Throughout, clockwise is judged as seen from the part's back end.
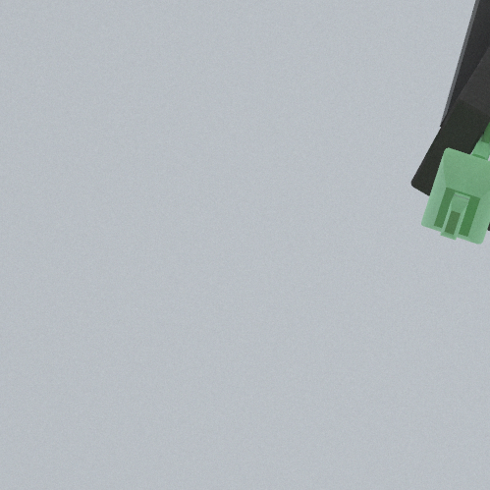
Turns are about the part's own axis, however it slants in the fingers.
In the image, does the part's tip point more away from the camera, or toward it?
toward
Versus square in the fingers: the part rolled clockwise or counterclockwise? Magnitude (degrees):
clockwise, 12 deg
